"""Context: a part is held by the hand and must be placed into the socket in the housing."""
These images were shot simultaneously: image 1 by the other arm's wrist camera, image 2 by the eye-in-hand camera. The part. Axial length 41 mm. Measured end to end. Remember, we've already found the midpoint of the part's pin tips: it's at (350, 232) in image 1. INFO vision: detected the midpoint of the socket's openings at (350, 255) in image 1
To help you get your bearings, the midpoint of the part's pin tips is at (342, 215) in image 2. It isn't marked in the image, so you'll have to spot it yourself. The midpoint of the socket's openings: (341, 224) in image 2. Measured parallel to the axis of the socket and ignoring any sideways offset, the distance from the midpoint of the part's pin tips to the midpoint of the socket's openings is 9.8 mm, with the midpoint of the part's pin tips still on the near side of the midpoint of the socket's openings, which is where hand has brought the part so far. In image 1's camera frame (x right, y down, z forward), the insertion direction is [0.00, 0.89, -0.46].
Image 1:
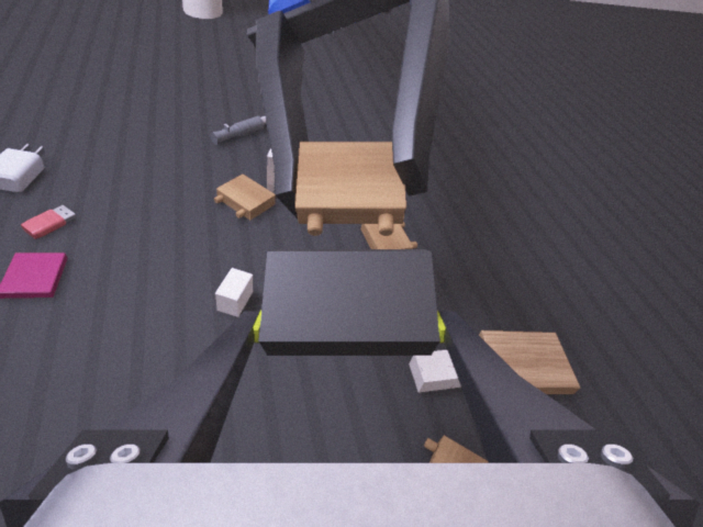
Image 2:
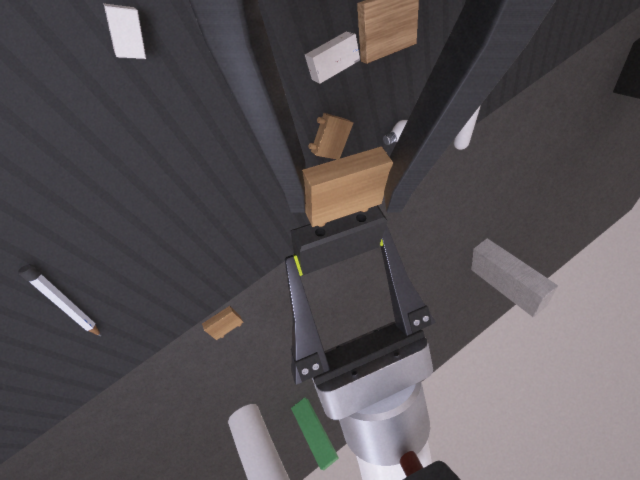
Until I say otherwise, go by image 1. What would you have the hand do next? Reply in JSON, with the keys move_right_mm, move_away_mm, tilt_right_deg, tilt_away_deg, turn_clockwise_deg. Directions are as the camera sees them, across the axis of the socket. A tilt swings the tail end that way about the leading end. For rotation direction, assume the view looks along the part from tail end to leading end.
{"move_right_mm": -0.2, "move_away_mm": 0.0, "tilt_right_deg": 0, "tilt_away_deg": 0, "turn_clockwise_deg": 0}
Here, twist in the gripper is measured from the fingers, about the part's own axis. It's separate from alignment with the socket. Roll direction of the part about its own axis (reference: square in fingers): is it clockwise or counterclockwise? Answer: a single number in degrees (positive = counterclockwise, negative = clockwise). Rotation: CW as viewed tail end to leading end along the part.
+22
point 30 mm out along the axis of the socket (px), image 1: (350, 190)
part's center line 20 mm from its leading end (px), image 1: (350, 190)
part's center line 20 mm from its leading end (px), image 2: (344, 193)
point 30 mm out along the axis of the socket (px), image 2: (344, 193)
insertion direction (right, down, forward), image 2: [0.00, 0.52, 0.86]
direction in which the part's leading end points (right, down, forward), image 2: [-0.01, 0.52, 0.86]
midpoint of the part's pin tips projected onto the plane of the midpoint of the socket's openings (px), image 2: (341, 224)
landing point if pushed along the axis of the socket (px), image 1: (350, 255)
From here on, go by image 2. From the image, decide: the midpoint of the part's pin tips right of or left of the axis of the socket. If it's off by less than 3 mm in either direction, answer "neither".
neither
